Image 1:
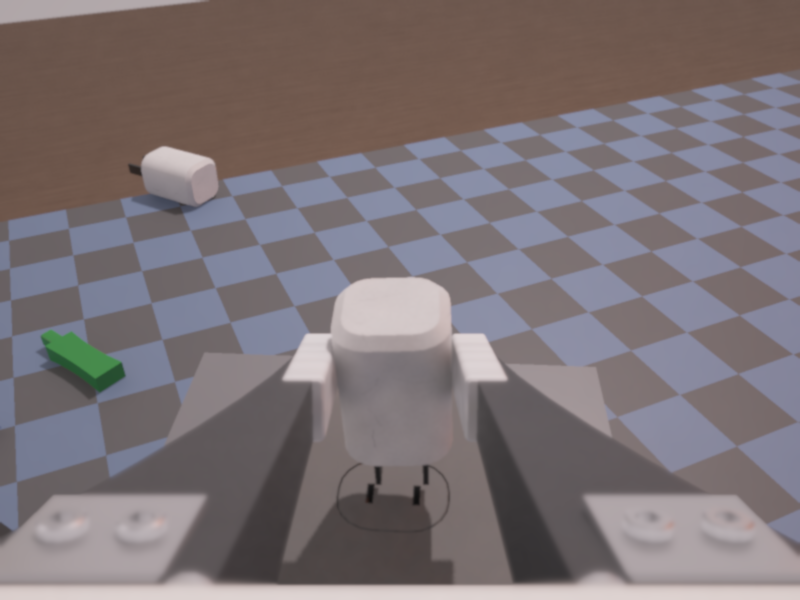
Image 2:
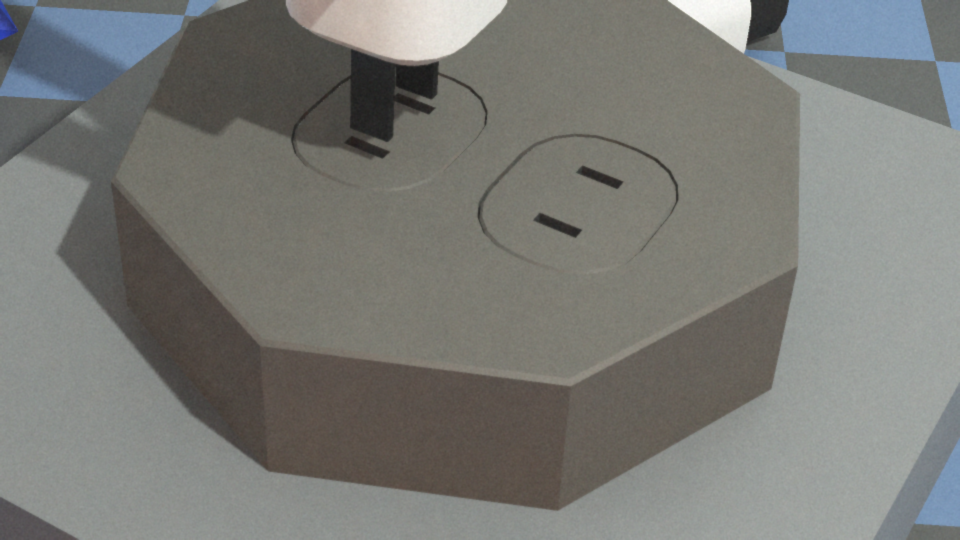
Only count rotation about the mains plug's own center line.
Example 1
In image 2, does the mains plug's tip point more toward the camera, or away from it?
Away
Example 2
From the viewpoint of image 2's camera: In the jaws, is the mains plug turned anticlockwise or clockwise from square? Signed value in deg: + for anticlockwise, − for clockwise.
-2.1
